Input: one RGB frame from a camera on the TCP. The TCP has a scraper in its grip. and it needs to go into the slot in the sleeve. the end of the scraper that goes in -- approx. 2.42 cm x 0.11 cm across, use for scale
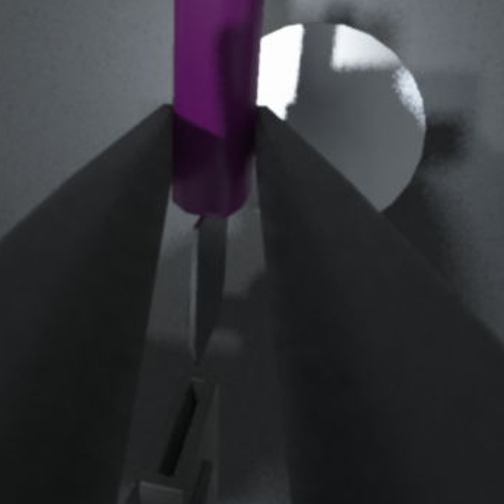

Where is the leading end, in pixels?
(207, 341)

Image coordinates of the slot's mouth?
(183, 422)

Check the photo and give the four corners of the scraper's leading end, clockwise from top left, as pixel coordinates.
(215, 318), (218, 319), (197, 366), (195, 365)

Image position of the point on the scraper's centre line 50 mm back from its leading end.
(216, 122)

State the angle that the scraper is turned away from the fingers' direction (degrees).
90°

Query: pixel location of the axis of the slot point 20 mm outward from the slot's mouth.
(181, 345)

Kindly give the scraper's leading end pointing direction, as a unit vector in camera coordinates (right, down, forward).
[-0.03, 0.95, 0.32]

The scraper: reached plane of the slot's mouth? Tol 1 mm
no

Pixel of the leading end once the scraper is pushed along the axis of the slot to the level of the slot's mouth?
(207, 403)

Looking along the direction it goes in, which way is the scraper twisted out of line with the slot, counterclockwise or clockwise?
It's twisted 3° clockwise out of line.

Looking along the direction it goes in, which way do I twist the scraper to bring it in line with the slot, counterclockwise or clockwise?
Twist it 3° counterclockwise.

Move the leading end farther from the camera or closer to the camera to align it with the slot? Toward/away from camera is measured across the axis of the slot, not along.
closer

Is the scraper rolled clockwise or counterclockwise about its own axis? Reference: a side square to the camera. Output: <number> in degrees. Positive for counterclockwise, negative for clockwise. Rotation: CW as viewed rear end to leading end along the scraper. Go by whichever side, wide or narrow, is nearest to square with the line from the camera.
-14

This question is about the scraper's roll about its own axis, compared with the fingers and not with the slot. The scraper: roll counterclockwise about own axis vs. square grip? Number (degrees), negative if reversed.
-14
